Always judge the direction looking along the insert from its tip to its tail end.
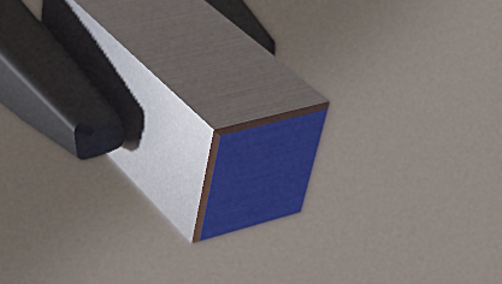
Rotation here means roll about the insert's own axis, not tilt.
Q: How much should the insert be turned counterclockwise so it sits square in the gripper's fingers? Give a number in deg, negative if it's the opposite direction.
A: 13
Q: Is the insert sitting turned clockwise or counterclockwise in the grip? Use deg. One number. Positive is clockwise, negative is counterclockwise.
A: 13
